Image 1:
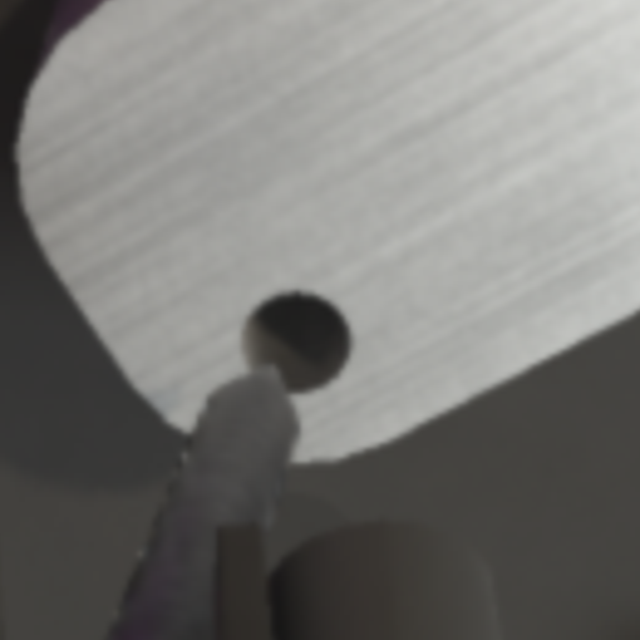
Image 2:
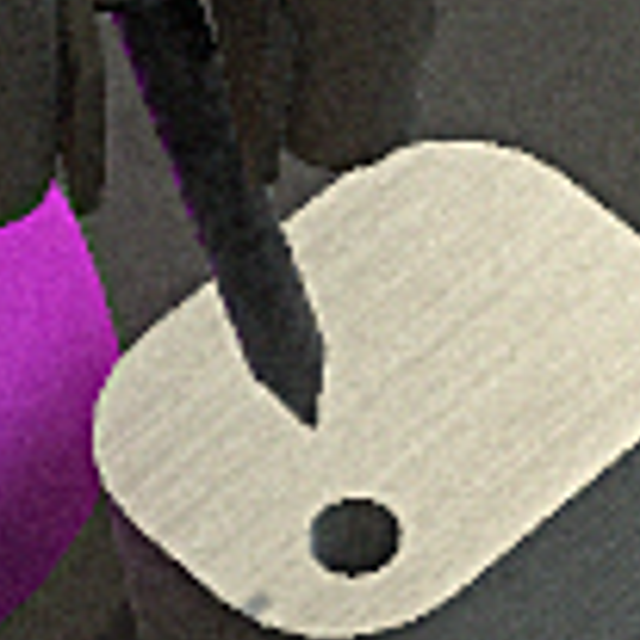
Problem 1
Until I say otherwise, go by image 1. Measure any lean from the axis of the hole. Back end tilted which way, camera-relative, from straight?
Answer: Toward the camera.
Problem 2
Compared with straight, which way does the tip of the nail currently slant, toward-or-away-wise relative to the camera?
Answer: Away from the camera
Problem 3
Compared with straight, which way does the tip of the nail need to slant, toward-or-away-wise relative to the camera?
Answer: Toward the camera
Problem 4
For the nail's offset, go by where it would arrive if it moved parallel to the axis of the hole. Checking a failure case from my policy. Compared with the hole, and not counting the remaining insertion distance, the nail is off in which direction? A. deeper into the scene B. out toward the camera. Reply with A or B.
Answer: B
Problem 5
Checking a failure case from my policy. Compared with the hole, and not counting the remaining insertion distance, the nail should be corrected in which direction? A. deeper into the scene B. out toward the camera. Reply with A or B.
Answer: A
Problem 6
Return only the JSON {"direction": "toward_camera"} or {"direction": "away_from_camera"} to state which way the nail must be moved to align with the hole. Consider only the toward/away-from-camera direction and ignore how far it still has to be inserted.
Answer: {"direction": "away_from_camera"}
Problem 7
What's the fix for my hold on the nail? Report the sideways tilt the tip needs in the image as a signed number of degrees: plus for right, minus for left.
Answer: -7°
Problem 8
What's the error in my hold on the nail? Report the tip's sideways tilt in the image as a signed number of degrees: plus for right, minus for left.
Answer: 7°
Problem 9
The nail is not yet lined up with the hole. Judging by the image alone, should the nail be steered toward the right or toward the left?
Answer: Toward the right
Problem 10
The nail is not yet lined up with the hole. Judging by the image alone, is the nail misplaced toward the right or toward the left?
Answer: Toward the left
